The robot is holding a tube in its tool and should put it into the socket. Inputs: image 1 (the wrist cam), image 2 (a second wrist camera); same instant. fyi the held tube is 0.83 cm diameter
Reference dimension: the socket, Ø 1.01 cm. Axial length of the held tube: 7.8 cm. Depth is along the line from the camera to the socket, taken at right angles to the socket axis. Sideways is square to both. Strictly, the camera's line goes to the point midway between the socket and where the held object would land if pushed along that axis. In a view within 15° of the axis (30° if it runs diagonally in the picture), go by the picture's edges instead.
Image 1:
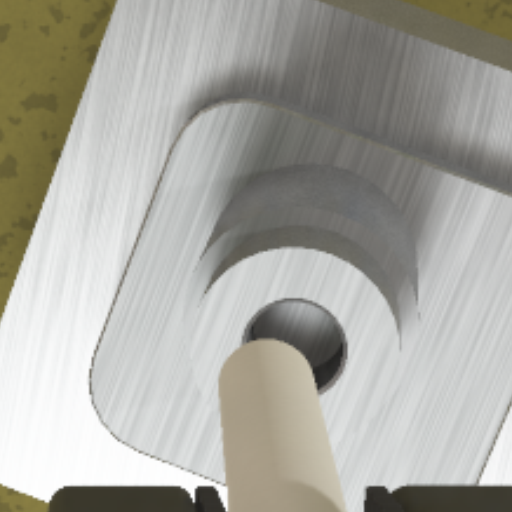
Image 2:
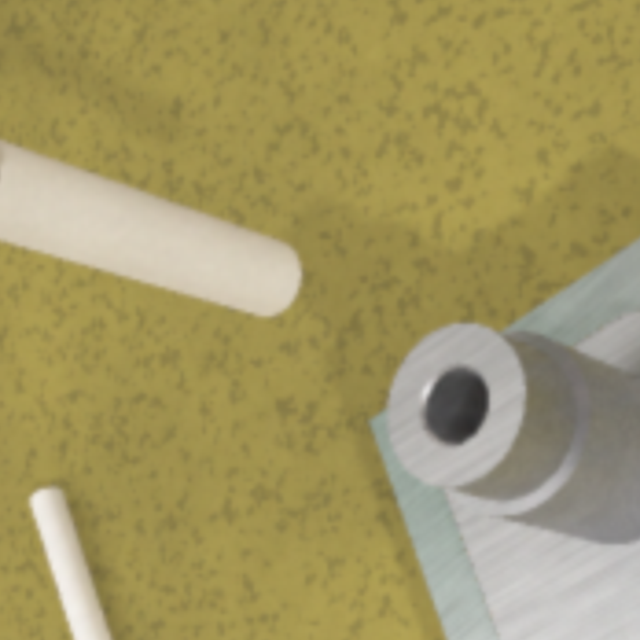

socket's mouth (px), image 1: [294, 349]
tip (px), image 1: [266, 385]
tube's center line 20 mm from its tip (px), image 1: [276, 449]
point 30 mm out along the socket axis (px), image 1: [278, 423]
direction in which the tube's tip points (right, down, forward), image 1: [0.08, -0.18, 0.98]
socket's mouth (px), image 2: [454, 405]
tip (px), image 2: [269, 278]
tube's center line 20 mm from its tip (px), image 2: [148, 239]
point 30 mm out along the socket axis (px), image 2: [311, 355]
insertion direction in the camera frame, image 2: [0.59, 0.09, 0.80]
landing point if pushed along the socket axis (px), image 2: [484, 362]
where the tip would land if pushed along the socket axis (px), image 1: [290, 286]

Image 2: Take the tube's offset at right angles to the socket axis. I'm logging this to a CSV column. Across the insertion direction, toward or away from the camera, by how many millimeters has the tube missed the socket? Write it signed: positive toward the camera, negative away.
2.1

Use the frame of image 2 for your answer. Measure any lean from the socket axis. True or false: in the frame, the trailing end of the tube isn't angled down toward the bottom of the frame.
False

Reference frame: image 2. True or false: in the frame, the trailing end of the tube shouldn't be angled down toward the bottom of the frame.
True

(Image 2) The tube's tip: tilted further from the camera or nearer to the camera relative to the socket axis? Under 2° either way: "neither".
further

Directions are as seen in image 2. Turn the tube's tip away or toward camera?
toward

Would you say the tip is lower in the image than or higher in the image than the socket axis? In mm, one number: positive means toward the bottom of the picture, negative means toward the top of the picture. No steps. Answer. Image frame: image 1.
-6.8

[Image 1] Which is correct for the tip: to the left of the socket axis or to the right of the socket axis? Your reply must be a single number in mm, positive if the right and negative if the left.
-0.5

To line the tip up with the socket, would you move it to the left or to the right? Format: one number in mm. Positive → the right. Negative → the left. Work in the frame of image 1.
0.5
